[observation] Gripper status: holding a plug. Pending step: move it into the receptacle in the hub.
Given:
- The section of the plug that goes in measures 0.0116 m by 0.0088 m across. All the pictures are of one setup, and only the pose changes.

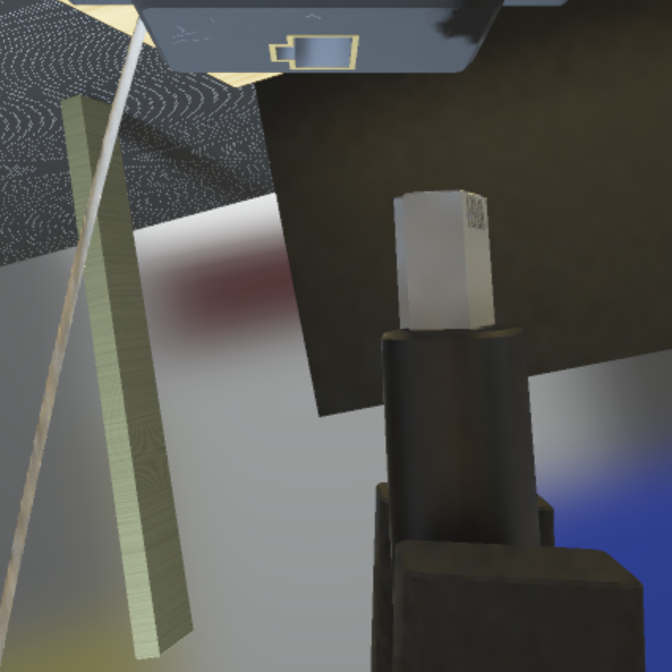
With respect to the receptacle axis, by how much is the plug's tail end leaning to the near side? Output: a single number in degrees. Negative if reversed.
-3.7
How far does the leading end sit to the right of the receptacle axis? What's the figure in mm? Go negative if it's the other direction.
14.2
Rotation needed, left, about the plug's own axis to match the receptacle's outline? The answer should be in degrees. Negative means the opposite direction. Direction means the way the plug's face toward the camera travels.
-23.5
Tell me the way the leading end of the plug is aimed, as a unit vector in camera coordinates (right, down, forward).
[-0.03, -0.98, 0.20]

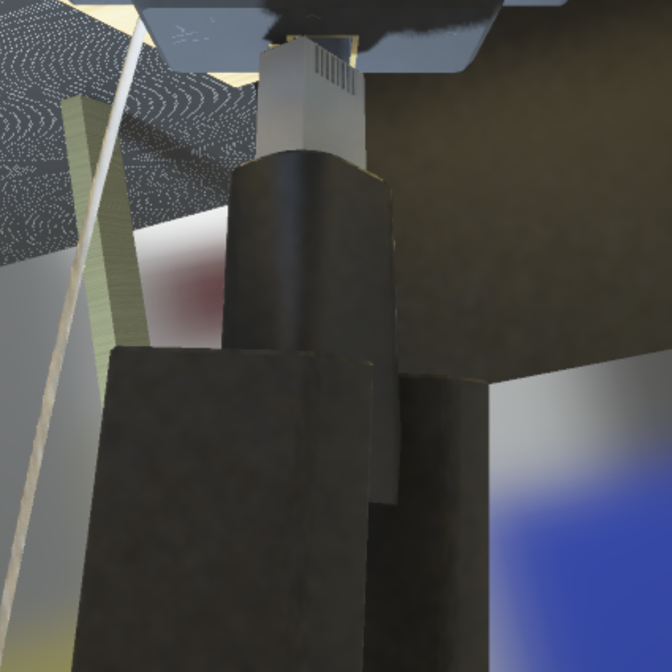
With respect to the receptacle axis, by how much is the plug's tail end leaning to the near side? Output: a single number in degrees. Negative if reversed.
11.2
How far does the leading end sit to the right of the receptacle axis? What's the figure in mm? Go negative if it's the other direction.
-1.2
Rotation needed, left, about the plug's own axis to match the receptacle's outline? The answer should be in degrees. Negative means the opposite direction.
-37.9
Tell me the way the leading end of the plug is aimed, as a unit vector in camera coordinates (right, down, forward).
[0.00, -0.90, 0.44]
